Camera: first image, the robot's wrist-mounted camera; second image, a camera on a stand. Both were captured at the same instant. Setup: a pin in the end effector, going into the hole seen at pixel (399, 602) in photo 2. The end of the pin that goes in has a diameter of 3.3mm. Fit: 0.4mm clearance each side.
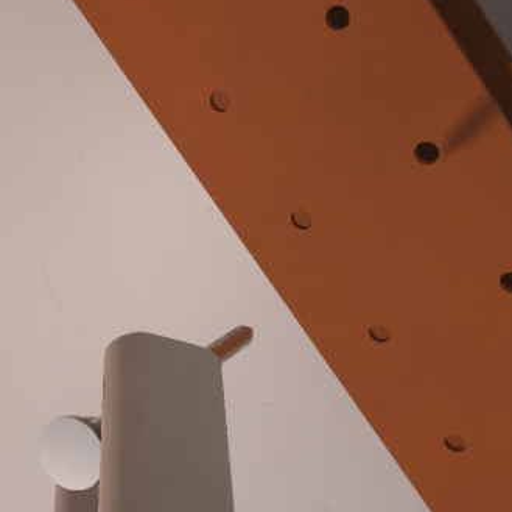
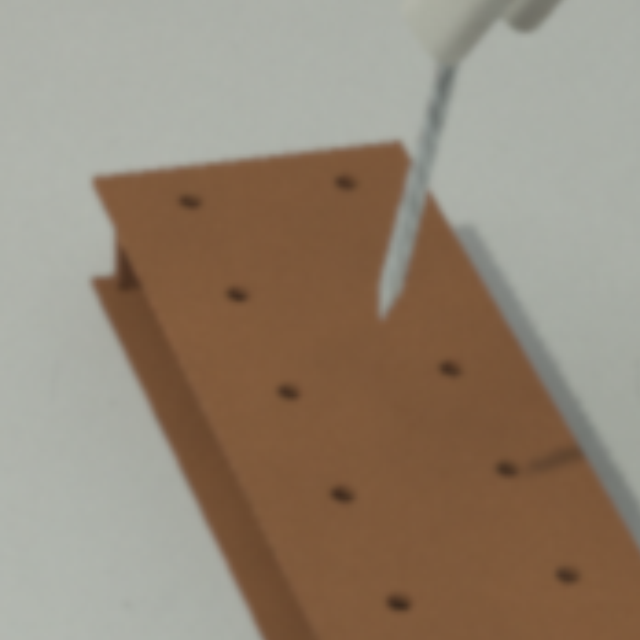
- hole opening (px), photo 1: [379, 333]
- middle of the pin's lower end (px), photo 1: [251, 329]
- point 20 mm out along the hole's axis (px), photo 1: [348, 391]
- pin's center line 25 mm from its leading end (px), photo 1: [197, 366]
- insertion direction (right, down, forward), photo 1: [0.50, -0.47, 0.73]
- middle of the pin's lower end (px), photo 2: [382, 317]
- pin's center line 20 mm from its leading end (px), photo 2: [415, 193]
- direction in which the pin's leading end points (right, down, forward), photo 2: [-0.29, 0.88, 0.37]
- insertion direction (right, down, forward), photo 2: [-0.14, 0.72, 0.67]
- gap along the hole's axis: 36 mm
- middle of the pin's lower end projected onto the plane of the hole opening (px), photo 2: [370, 507]
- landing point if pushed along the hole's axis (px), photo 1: [326, 231]

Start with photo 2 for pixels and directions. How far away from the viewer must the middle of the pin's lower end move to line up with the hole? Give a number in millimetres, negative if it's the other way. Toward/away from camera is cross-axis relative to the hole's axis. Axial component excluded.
-23

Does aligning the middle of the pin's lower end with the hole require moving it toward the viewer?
yes

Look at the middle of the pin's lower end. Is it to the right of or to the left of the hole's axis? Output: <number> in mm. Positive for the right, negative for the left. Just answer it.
-5

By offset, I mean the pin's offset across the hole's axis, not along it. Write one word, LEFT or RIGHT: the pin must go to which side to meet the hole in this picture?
RIGHT

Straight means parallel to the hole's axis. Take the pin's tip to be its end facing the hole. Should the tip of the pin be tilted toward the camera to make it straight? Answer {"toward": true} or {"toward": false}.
{"toward": false}

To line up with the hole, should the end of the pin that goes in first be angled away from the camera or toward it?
away

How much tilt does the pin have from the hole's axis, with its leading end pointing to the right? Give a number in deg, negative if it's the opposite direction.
-10

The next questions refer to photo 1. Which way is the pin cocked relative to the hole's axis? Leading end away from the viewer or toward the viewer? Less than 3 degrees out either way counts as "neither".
away

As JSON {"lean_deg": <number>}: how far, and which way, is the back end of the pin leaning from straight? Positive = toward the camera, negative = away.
{"lean_deg": 21}
